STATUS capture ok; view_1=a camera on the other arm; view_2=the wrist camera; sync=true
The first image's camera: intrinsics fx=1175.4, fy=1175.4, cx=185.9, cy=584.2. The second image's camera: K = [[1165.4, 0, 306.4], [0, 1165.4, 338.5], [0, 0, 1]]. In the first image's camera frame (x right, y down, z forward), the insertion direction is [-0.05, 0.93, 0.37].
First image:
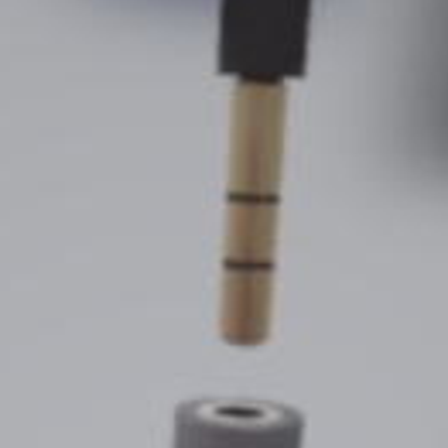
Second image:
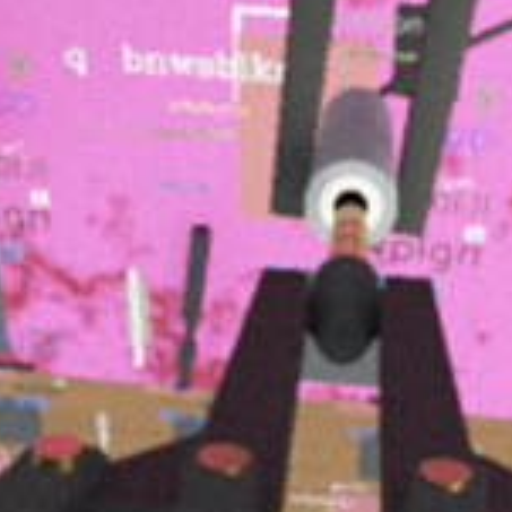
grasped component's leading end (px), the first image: x=243, y=343
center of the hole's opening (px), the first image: x=239, y=412
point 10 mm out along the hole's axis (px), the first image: x=245, y=332
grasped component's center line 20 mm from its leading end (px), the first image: x=254, y=170
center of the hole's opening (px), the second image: x=351, y=206
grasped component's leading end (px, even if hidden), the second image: x=350, y=221
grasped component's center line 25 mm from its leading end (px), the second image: x=347, y=274
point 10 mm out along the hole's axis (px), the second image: x=349, y=224
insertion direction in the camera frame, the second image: [0.06, -0.40, 0.91]
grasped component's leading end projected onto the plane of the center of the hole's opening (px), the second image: x=351, y=206
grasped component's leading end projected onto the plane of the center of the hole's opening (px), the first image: x=238, y=412

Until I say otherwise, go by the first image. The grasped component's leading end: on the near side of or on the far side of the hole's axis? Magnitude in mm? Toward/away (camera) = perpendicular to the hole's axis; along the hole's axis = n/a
0.0 mm

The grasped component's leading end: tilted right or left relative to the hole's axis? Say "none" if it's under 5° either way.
none
